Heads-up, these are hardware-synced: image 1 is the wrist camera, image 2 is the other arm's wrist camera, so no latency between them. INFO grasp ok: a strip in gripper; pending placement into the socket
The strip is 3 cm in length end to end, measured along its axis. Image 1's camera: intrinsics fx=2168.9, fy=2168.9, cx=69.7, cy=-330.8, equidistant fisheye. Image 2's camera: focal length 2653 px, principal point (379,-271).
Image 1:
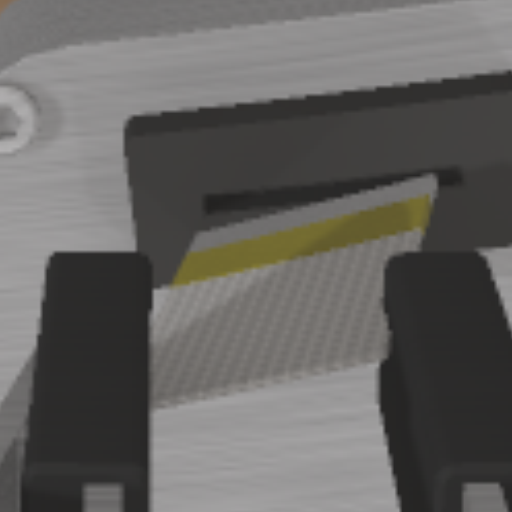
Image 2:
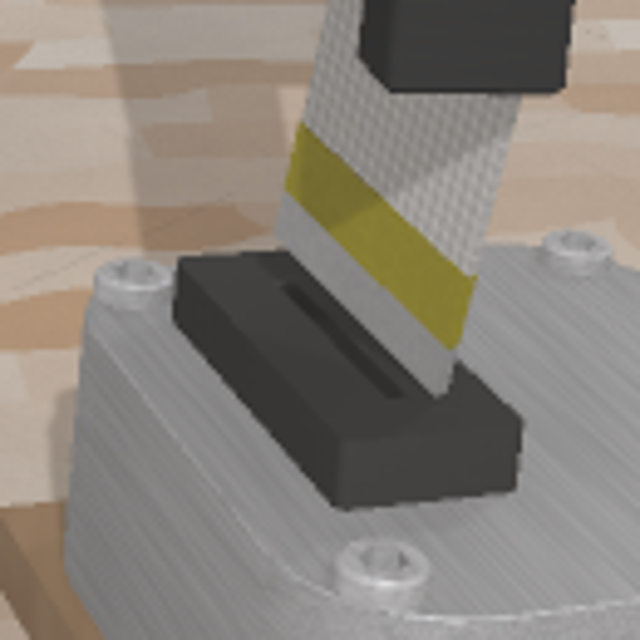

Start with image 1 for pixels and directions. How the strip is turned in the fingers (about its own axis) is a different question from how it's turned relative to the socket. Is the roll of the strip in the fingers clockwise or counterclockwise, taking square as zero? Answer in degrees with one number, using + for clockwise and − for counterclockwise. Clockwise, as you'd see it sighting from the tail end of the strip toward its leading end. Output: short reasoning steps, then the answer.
Across its leading end, its midline runs from (199,238) to (436,179)
Square in the fingers, that would run from (192,196) to (441,221)
So it's rolled about 21° counterclockwise
Final answer: -21

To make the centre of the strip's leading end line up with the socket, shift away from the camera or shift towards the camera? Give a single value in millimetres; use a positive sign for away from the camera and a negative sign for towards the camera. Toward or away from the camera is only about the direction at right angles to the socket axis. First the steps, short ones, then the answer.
Image 1: leading end at (316,209), socket at (334,192)
Image 2: leading end at (356,311), socket at (340,335)
Let g be the gap along the axis, d the offset away from image 1's camera, and s the offset to the right in image 1
s ≈ -1.8 mm
In image 1 it looks 1.1 mm out along the axis: 0.39 g + 0.92 d + 0.01 s = 1.1
In image 2 it looks 1.8 mm out along the axis: 0.92 g + 0.19 d + 0.33 s = 1.8
Solving: g = 2.6 mm, d = 0.1 mm
Final answer: -0.1

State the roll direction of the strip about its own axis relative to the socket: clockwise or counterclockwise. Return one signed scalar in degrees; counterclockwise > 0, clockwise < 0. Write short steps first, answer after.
Across its leading end, its midline runs from (199,238) to (436,179)
Matched to the socket, that would run from (193,212) to (441,206)
So it's rolled about 14° counterclockwise
Final answer: 14
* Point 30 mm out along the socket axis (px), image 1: (366,352)
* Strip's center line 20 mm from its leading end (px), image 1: (271,321)
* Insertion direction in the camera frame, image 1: [0.04, -0.15, 0.99]
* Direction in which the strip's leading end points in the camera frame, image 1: [0.27, -0.19, 0.95]
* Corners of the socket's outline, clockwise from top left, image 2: (276,281), (295,280), (410,394), (390,396)
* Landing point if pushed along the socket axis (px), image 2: (353,344)
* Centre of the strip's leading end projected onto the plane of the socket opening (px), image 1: (314,197)
